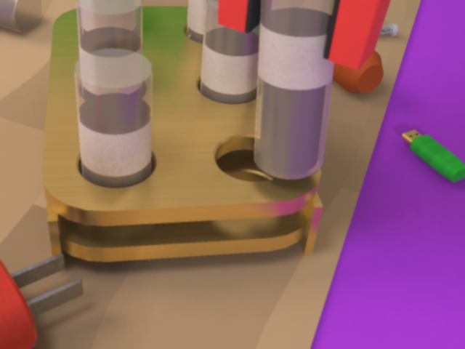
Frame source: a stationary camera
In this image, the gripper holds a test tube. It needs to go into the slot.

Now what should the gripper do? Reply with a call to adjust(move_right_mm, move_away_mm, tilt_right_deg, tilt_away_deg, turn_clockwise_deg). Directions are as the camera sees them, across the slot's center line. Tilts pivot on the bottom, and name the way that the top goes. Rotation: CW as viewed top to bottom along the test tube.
adjust(-12.9, 4.5, 5, -4, 0)
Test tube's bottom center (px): (288,161)
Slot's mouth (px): (251,157)
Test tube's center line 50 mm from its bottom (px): (299,21)
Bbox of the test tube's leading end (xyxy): [257, 145, 318, 179]
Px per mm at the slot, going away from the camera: 1.7
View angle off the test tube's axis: 56.7 deg
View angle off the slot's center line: 52.3 deg
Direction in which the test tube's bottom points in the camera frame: [-0.02, 0.82, 0.57]
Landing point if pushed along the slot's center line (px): (286,170)
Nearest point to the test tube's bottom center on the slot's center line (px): (252,148)
